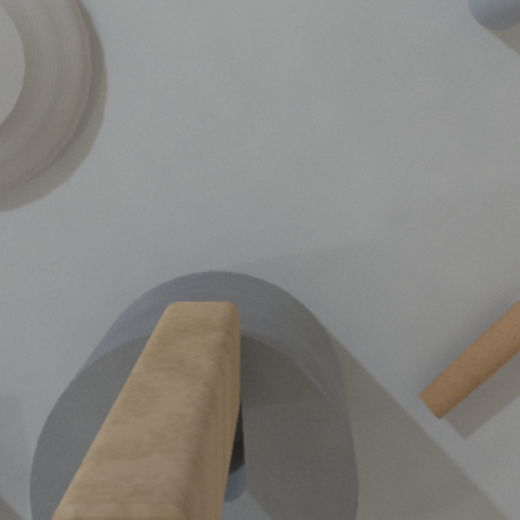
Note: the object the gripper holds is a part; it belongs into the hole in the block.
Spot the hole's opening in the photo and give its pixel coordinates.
[202, 441]
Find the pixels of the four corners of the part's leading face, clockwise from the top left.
[169, 305], [235, 304], [235, 411], [169, 411]
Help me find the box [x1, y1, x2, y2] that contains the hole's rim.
[157, 378, 246, 505]
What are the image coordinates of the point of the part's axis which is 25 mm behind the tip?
[190, 394]
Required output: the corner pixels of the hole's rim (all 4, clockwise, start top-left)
[157, 382], [240, 378], [246, 500], [163, 505]
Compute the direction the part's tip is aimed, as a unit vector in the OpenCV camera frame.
[-0.01, -0.02, 1.00]
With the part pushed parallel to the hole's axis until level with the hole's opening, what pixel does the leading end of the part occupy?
[203, 354]
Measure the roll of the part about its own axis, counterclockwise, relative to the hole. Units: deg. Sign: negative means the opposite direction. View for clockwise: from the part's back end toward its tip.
-2.9
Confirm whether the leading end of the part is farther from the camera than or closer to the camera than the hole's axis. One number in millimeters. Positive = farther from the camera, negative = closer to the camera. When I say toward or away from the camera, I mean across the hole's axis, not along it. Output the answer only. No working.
-21.1
